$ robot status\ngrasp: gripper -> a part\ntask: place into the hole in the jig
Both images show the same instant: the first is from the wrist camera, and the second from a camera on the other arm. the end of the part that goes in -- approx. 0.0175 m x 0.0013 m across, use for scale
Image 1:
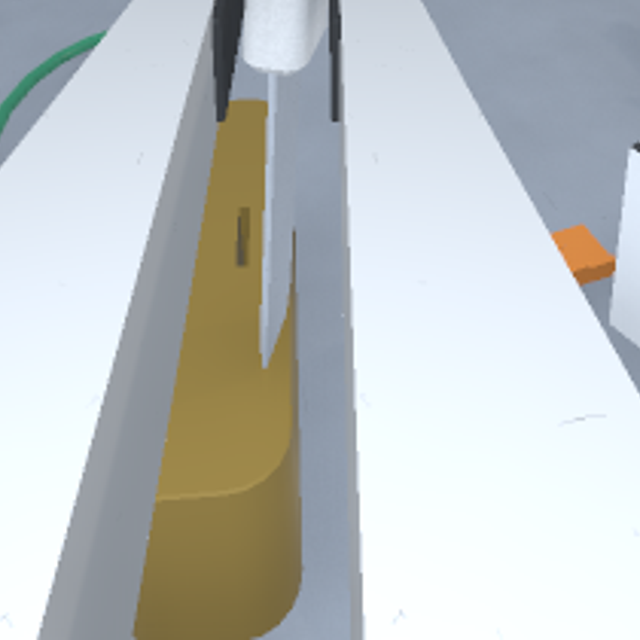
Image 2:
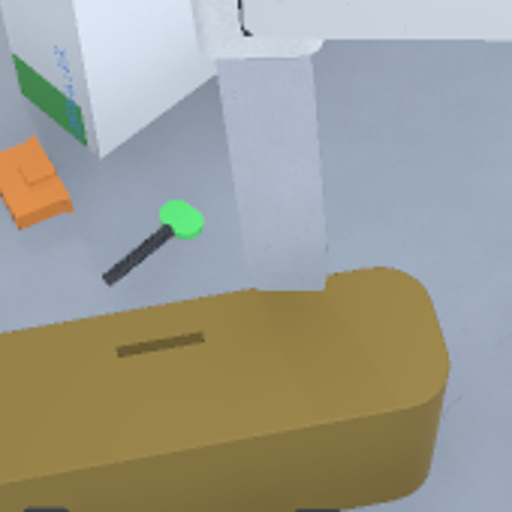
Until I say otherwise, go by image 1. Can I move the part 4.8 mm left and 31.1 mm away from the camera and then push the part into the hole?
Not yet. Tilt the part's back end 5.4° left and 3.2° toward the camera, pivoting on its lower end. Twist it 15.8° counterclockwise, as seen from its back end. Then make that move, and guide it straight in.
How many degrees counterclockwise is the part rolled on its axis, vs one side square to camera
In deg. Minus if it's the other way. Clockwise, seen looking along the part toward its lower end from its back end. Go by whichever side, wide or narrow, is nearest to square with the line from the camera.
-14.3
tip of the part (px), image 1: (274, 340)
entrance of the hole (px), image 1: (243, 235)
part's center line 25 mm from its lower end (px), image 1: (279, 237)
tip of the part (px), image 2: (290, 289)
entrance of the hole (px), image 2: (160, 344)
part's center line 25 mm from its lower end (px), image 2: (281, 208)
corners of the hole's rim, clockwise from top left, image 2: (116, 347), (202, 331), (204, 342), (118, 357)
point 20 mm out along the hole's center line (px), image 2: (152, 288)
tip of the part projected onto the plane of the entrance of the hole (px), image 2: (290, 291)
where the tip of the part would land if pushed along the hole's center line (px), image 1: (275, 342)
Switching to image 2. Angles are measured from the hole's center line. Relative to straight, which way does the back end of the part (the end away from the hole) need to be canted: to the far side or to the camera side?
Camera side
